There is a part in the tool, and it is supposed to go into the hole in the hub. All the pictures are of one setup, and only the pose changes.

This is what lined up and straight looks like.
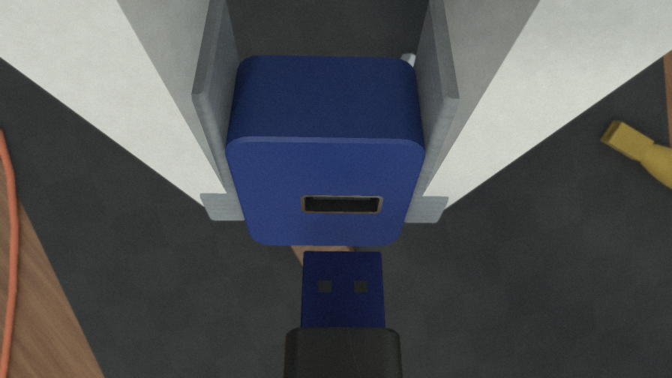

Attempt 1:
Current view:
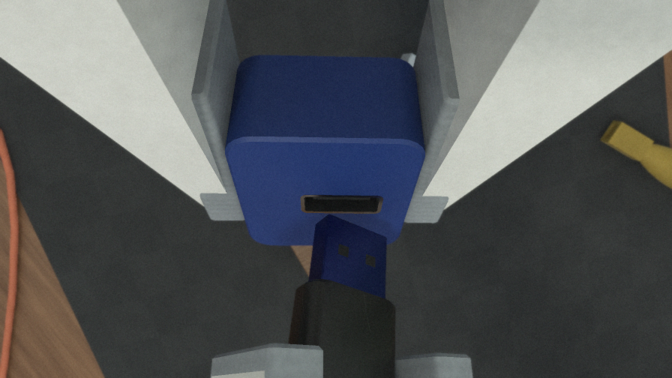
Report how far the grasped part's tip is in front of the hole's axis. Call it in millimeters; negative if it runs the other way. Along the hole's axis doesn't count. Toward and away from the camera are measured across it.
-3.5
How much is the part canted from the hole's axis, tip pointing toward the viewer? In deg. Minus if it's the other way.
-4
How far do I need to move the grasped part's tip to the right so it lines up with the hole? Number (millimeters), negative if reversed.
-1.7
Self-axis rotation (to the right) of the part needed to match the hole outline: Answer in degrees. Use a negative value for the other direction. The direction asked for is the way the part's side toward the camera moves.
-31
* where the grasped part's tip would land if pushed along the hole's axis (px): (351, 214)
